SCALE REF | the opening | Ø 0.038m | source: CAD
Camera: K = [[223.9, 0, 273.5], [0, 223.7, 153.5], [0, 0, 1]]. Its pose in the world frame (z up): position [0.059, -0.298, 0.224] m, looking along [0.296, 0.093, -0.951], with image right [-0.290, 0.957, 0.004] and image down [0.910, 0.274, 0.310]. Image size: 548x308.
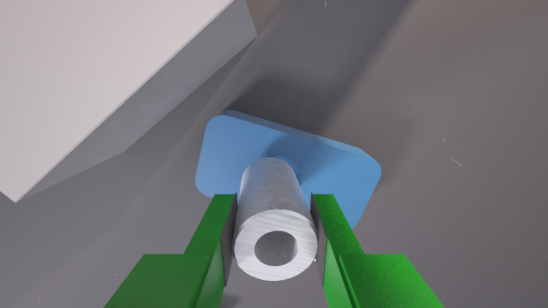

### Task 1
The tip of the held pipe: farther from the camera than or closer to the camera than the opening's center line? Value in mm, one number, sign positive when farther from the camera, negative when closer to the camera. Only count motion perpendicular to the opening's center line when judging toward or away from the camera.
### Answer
-2.9

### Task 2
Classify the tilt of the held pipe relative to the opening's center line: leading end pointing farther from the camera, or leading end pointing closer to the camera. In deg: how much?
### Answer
1° closer

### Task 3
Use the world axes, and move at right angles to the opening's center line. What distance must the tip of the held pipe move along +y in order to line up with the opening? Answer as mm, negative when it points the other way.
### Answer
4.9

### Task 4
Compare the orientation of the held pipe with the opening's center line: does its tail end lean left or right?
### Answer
right

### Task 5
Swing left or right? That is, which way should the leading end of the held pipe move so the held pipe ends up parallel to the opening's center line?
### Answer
right

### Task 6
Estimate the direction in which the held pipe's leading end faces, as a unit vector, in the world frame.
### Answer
[0.00, -0.07, -1.00]

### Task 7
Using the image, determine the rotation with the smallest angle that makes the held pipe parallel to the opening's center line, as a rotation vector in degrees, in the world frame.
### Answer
[4, 0, 0]

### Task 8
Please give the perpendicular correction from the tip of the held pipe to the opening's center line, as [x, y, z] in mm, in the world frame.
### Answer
[1.6, 4.9, 0.0]

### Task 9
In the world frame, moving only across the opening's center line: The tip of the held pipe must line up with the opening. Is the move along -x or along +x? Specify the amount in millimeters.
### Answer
1.6 mm +x

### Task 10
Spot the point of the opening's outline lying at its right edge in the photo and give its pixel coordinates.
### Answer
[301, 180]

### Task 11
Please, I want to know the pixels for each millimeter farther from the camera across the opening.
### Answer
1.3

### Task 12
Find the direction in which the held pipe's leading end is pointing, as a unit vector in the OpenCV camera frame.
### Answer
[-0.07, -0.33, 0.94]

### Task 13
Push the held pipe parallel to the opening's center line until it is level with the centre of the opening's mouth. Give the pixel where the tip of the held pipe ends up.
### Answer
[269, 176]
